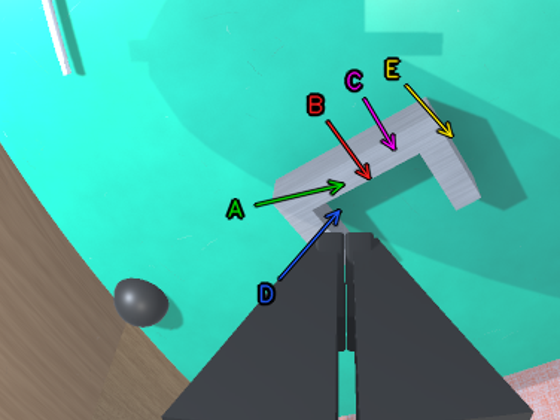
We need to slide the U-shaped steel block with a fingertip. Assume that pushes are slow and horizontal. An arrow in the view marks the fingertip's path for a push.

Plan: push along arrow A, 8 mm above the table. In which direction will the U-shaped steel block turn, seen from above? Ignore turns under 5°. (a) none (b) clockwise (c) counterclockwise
a
